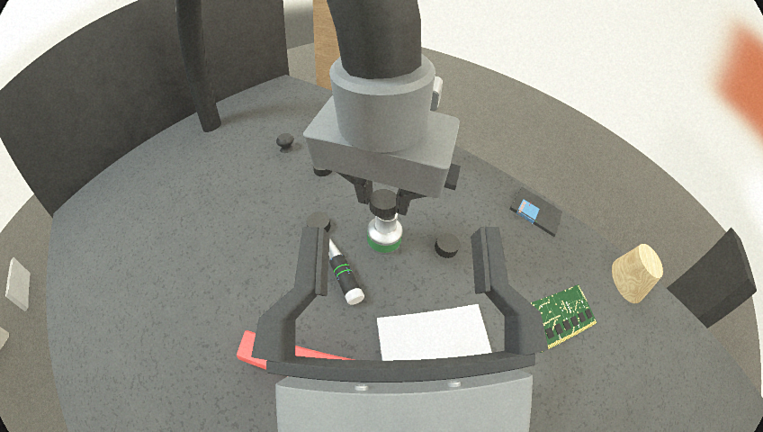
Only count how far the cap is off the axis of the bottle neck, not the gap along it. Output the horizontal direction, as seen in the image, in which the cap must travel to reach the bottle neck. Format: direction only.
right
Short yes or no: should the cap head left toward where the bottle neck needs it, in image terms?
No
